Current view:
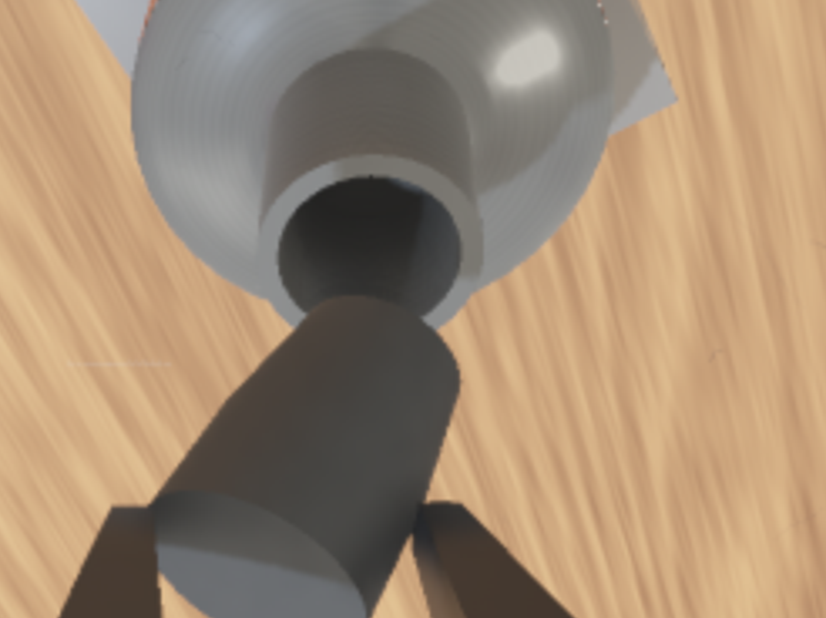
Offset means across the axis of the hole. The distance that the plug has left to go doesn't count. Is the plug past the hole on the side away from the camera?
No

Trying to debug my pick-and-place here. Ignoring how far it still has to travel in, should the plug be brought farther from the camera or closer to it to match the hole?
Farther

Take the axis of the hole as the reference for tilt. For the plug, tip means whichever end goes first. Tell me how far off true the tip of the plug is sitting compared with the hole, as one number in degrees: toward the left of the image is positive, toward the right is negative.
-24°

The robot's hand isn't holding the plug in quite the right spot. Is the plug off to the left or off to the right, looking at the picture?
It's off to the right.

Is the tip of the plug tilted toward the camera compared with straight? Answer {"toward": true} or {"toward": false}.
{"toward": true}

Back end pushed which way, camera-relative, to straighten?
Toward the camera.

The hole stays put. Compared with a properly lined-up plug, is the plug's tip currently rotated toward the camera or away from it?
The tip is rotated 12° toward the camera.
